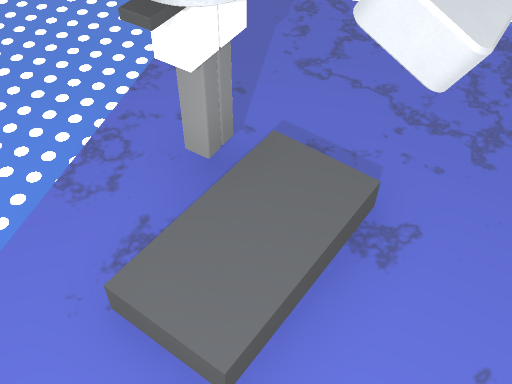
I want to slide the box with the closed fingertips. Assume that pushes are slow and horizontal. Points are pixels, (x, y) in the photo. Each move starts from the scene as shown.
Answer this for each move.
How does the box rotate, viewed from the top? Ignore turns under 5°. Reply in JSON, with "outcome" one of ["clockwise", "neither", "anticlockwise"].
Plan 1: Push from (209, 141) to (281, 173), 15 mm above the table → {"outcome": "clockwise"}
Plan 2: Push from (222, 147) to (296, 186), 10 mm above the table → {"outcome": "clockwise"}
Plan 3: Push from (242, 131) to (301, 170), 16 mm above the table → {"outcome": "clockwise"}
